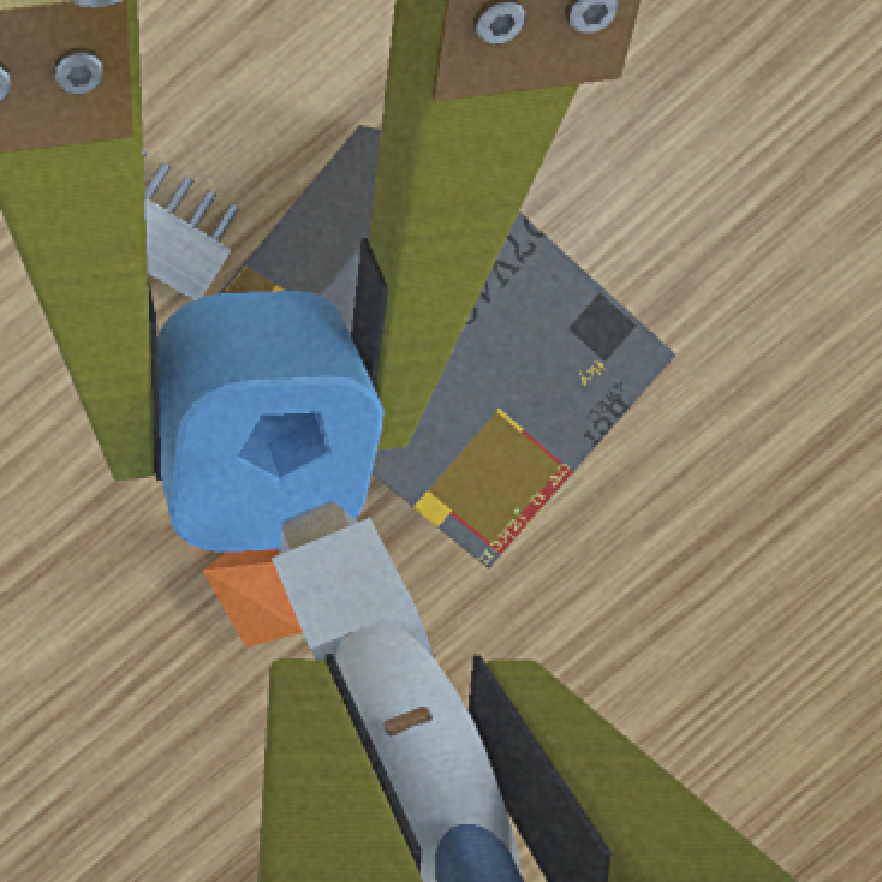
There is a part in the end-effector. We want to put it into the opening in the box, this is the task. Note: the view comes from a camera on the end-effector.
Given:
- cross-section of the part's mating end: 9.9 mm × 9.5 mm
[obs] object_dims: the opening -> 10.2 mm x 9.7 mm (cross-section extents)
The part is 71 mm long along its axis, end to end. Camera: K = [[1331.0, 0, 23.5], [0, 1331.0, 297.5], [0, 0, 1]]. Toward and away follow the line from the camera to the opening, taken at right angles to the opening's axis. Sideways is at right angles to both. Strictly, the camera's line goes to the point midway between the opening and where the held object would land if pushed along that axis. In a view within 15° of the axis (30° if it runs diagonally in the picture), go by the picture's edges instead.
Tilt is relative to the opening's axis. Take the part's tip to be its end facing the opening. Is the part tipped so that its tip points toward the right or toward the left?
Its tip points toward the left.
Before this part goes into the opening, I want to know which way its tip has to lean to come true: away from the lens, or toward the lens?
Away from the lens
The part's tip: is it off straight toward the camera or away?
Toward, by 2.3°.
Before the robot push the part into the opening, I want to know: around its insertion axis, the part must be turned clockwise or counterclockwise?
Clockwise
